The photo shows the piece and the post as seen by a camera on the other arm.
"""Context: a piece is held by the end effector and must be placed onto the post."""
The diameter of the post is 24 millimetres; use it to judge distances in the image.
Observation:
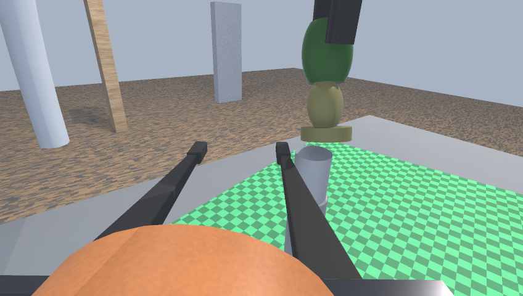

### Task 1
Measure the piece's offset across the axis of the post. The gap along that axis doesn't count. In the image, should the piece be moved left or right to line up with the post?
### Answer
Left

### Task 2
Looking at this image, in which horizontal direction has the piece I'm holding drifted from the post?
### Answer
To the right.

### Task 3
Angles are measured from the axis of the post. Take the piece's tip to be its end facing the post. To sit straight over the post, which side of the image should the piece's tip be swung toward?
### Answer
Left

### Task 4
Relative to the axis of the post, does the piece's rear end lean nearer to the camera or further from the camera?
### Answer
Further

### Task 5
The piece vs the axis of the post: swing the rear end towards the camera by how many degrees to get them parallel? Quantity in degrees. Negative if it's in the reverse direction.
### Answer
16

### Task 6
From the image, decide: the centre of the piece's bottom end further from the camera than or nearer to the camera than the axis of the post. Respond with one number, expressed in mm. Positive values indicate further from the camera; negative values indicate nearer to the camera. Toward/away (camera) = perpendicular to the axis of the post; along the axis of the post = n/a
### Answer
2.3
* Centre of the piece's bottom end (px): (325, 139)
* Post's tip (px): (313, 152)
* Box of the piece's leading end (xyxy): [300, 137, 351, 142]
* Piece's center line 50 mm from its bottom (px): (326, 58)
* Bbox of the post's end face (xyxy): [295, 145, 332, 161]
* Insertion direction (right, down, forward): [-0.03, 0.91, 0.42]
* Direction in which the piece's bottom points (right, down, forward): [0.02, 0.99, 0.13]
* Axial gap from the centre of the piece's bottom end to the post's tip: 8.9 mm
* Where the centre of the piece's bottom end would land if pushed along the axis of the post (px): (323, 152)
